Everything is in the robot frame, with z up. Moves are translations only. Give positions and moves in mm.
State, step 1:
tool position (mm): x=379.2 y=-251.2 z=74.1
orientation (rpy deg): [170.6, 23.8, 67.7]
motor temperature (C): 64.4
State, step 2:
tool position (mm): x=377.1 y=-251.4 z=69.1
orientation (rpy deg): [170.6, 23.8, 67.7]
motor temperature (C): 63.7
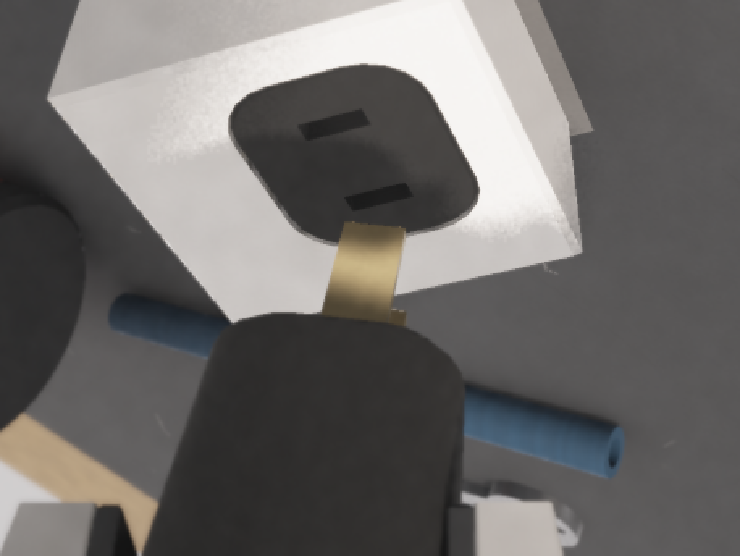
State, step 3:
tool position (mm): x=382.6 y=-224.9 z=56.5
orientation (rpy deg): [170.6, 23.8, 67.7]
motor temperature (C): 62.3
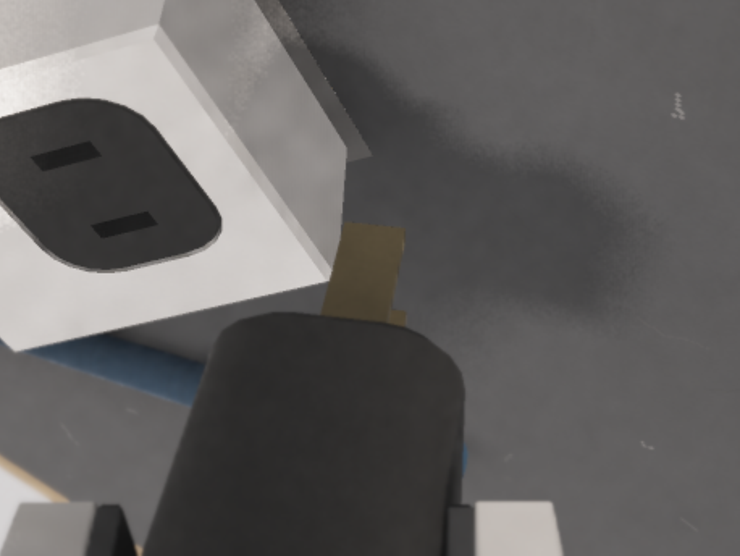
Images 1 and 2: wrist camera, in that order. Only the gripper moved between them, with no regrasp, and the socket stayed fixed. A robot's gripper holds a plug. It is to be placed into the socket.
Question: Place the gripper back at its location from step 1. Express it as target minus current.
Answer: x=-3.4 y=-26.3 z=17.6
